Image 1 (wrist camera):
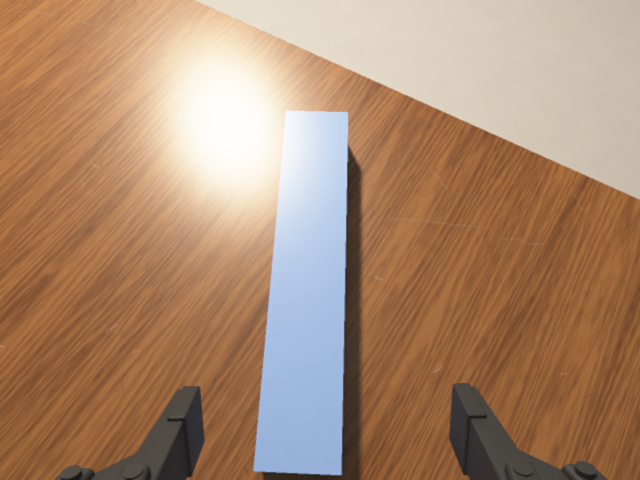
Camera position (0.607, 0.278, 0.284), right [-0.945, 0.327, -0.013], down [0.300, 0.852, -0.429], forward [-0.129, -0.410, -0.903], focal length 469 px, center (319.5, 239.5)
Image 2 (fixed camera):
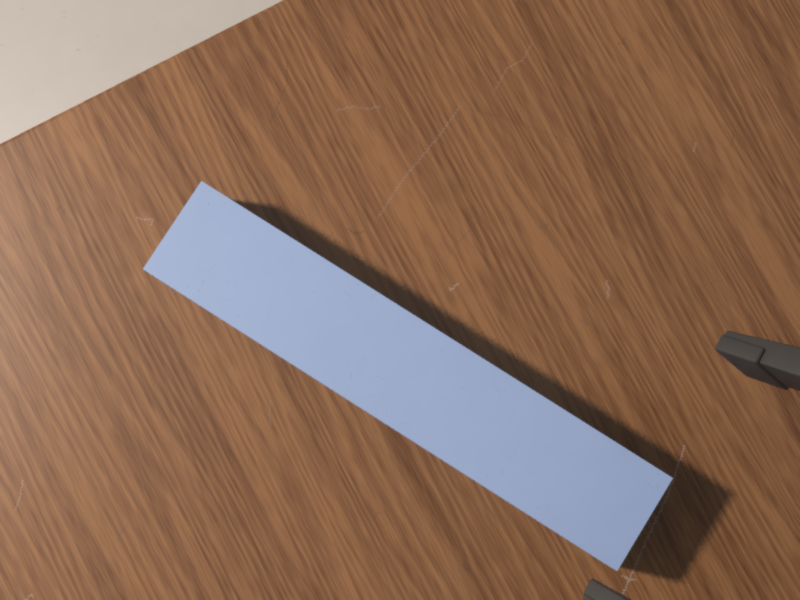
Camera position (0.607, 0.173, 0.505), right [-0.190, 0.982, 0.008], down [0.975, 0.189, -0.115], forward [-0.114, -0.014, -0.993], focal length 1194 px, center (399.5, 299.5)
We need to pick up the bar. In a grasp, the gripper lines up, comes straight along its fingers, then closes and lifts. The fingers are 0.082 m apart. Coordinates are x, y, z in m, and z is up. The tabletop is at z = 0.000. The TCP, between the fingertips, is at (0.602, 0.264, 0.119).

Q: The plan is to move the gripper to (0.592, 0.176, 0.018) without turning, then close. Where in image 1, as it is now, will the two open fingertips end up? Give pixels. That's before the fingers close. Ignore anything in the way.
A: (225, 279) and (360, 277)

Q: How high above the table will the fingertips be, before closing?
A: 0.018 m

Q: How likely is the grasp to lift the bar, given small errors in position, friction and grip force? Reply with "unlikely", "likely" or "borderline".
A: likely
